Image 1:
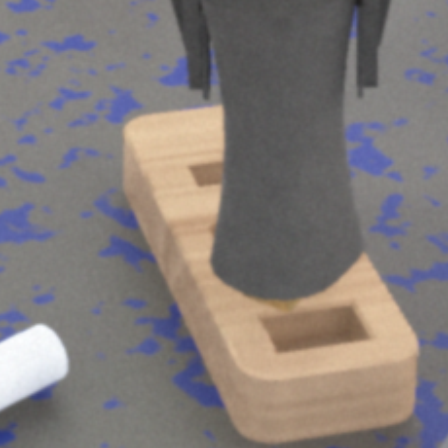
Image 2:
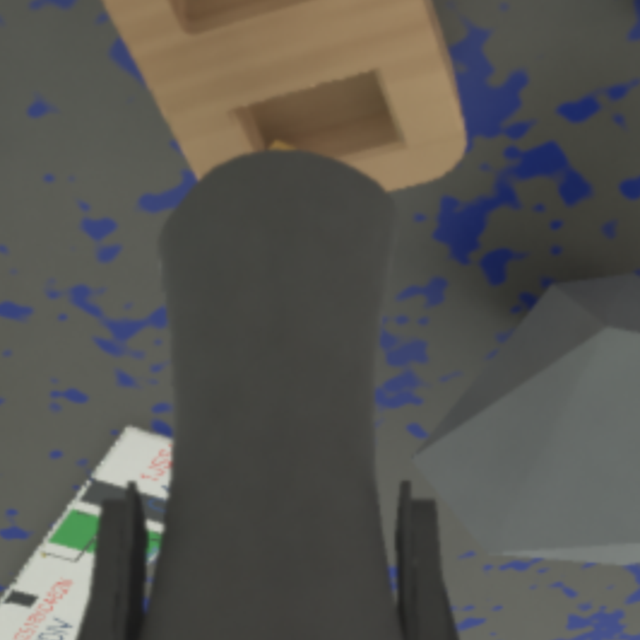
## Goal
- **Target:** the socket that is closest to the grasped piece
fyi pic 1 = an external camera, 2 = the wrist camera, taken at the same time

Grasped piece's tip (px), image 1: [288, 283]
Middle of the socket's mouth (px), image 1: [315, 326]
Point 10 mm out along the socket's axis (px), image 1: [317, 281]
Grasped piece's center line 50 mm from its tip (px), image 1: [282, 54]
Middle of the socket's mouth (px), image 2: [318, 129]
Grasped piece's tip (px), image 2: [278, 193]
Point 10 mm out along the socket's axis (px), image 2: [322, 182]
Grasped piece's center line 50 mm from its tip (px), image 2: [269, 567]
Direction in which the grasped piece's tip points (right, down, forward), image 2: [0.00, -0.86, 0.51]
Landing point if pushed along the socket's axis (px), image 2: [276, 138]
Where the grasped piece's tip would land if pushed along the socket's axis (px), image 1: [287, 328]

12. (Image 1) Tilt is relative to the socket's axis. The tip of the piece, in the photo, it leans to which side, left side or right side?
right

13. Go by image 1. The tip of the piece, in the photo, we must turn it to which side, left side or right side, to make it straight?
left

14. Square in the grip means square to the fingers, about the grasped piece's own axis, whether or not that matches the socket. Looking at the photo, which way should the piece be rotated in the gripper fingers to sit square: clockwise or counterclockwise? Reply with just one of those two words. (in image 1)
counterclockwise

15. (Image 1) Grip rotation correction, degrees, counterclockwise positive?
+32°

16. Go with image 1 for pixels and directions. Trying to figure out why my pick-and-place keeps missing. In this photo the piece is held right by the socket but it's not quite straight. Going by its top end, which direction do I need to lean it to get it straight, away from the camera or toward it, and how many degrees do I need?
Away from the camera, 4°

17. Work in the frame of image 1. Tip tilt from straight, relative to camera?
4° away from the camera.

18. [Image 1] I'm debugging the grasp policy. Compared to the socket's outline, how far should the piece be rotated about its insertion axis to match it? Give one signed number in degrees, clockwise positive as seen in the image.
41°

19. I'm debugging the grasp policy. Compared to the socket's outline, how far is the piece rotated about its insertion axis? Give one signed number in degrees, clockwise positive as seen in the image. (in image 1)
-41°

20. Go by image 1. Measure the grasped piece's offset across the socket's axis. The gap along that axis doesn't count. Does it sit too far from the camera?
No.

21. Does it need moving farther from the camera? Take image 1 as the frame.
Yes.
